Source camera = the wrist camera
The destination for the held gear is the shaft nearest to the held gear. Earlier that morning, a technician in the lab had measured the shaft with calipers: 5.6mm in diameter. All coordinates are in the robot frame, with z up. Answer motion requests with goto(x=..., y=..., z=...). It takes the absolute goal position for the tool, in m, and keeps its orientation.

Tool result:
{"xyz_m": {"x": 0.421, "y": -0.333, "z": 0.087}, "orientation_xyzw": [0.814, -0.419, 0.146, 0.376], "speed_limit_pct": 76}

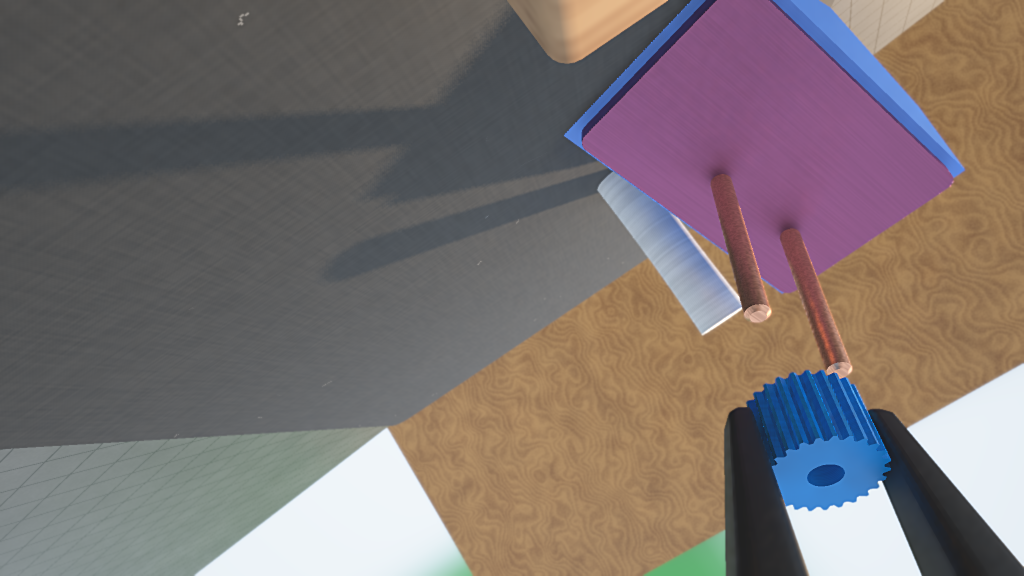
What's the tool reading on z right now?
0.087 m

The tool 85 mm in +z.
goto(x=0.421, y=-0.333, z=0.172)

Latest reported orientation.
[0.814, -0.419, 0.146, 0.376]
